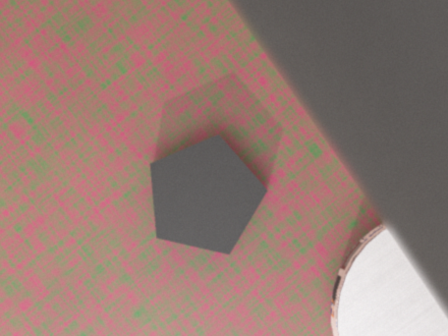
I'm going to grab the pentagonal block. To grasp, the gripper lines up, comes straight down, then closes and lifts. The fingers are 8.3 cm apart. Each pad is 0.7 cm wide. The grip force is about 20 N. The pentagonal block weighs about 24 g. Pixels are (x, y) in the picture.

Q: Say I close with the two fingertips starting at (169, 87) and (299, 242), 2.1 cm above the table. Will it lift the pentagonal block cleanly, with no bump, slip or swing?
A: No
